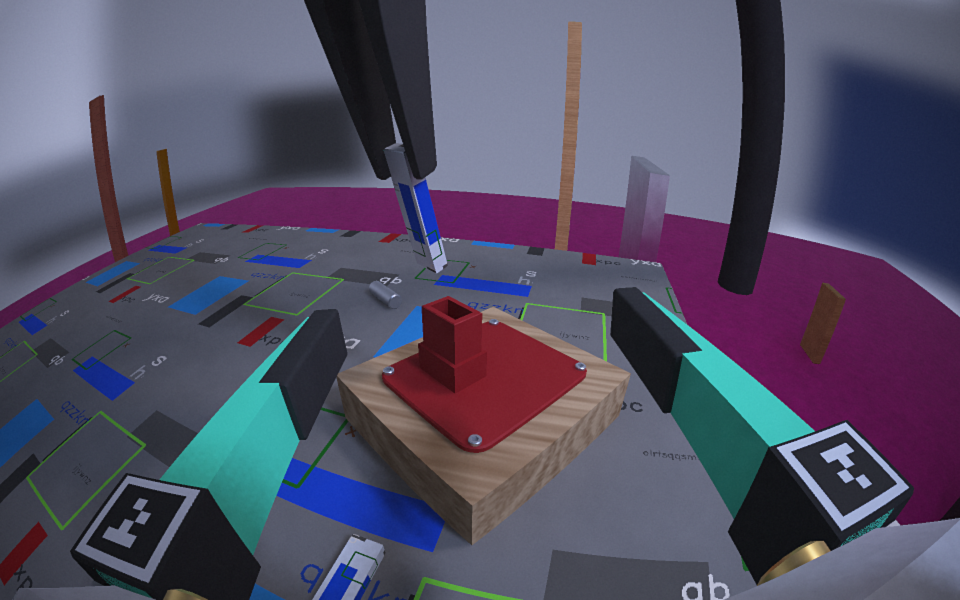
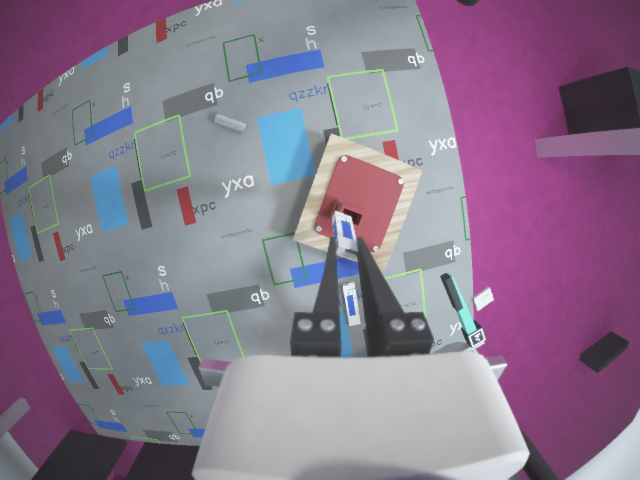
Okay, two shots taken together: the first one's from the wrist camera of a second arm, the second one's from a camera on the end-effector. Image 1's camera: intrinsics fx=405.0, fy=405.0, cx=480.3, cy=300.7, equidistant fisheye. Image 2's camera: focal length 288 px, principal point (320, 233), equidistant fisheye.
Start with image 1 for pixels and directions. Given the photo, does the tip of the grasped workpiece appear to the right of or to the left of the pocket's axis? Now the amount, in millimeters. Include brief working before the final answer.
Leading end at (432, 265), pocket at (451, 308)
Gap along the axis ≈ 18.9 mm
Pushed straight in, it lands at (433, 301)
Its miss has a component of 17.6 px to the left
Scale that way ≈ 2.1 px/mm
Offset = 17.6 / 2.1 = 8.4 mm
=> left, 8.4 mm
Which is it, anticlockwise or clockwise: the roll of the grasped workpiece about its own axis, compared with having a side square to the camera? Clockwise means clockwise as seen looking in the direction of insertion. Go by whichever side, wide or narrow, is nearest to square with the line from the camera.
anticlockwise
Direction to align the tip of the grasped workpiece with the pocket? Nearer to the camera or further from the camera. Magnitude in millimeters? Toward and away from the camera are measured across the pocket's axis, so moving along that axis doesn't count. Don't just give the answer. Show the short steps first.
Leading end at (432, 265), pocket at (451, 308)
Gap along the axis ≈ 18.9 mm
Pushed straight in, it lands at (433, 301)
Its miss has a component of 7.7 px further from the camera
Scale that way ≈ 0.96 px/mm
Offset = 7.7 / 0.96 = 8.0 mm
=> nearer, 8.0 mm
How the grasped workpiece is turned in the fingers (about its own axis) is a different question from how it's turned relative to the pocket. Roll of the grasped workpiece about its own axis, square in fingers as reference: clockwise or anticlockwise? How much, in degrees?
clockwise, 19 degrees
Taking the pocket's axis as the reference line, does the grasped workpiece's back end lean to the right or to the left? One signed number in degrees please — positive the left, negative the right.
12
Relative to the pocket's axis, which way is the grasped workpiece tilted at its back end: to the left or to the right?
left
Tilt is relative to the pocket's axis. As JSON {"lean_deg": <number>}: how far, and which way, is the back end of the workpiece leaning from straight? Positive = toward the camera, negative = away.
{"lean_deg": 14}
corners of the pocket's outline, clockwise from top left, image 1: (430, 305), (447, 299), (473, 312), (455, 319)
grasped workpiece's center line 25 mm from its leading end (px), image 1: (419, 219)
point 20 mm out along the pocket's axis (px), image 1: (450, 269)
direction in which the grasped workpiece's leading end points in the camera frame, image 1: [0.16, 0.74, 0.65]
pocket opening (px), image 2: (351, 217)
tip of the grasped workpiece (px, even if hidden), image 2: (341, 216)
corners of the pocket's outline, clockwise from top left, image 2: (344, 208), (362, 214), (358, 225), (340, 219)
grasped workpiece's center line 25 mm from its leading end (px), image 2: (343, 230)
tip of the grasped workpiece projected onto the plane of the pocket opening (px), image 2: (339, 214)
